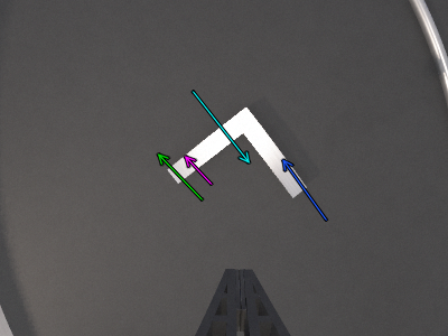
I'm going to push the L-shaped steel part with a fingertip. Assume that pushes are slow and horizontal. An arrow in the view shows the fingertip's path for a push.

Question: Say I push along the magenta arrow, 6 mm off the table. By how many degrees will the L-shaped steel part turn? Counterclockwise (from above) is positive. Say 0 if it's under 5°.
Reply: -19
